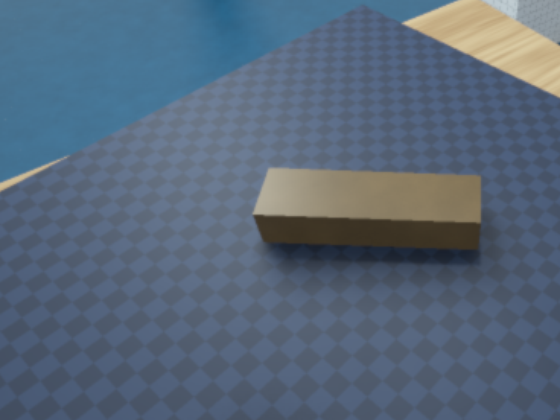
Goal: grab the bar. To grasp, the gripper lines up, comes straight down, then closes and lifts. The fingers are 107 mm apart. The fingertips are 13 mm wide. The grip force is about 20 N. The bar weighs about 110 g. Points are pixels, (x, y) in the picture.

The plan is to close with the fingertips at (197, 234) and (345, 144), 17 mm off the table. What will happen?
It slips out as the fingers close.
